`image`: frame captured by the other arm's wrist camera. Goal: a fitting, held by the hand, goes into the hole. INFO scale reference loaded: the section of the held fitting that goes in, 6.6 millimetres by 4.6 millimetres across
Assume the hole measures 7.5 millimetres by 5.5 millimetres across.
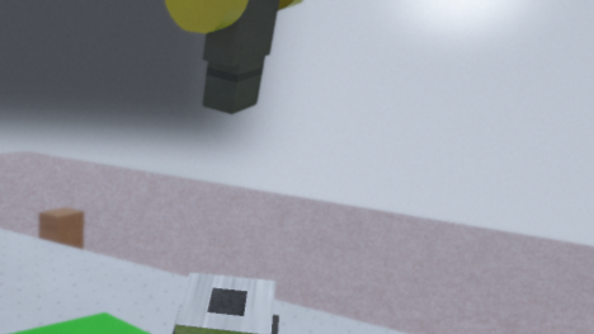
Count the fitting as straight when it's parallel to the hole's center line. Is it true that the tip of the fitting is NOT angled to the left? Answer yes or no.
no
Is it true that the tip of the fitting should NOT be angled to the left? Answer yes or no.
yes
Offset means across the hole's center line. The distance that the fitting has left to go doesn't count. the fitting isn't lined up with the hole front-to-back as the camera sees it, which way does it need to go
forward, toward the camera
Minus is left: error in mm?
-2 mm
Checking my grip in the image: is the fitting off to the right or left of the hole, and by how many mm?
Left, 2 mm
